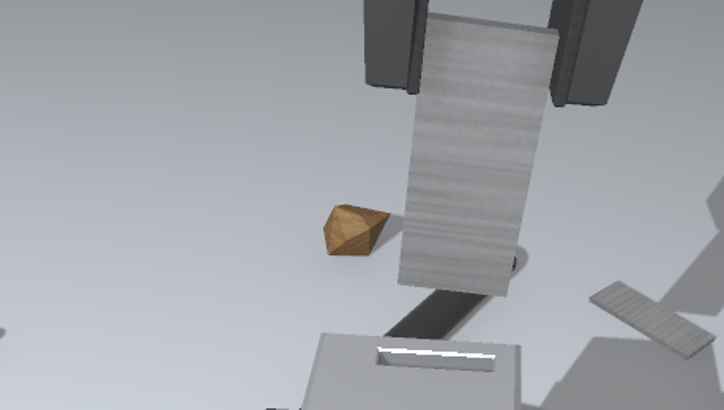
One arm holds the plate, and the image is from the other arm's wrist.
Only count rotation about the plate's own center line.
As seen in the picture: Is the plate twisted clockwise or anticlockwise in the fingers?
Clockwise
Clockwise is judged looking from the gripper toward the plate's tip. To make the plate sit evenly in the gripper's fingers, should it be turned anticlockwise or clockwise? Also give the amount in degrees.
Anticlockwise, 5 deg
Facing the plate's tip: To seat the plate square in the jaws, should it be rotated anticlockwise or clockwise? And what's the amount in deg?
Clockwise, 5 deg
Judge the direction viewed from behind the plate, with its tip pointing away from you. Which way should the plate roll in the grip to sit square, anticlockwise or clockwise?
Anticlockwise
